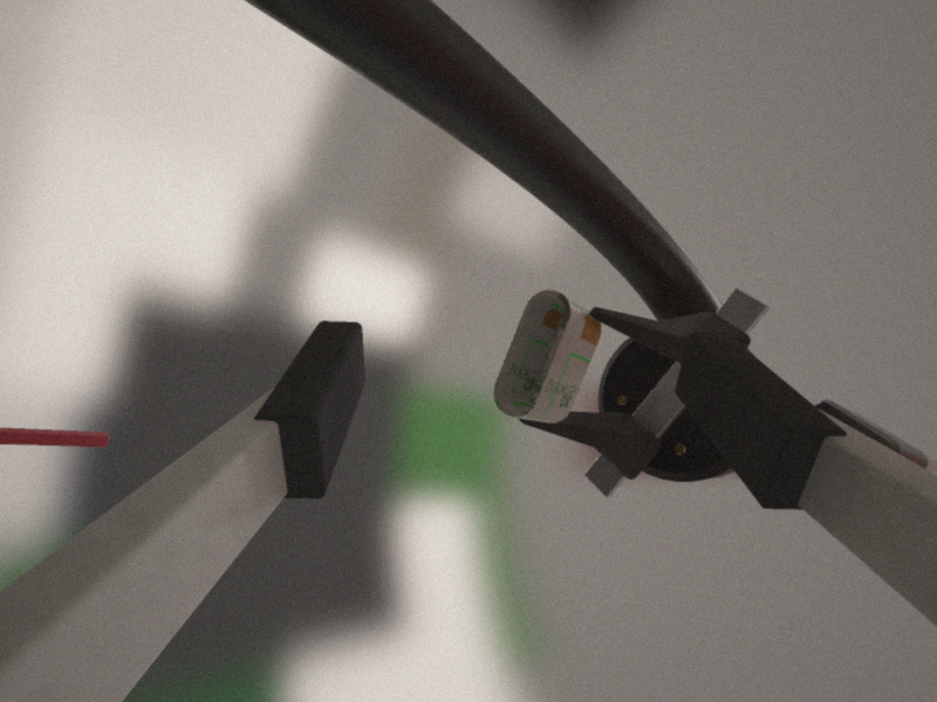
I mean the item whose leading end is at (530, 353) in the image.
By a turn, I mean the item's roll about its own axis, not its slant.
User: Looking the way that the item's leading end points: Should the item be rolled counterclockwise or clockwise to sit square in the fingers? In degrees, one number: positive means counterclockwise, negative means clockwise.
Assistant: 17

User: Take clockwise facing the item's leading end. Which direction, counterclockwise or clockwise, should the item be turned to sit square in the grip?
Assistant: clockwise
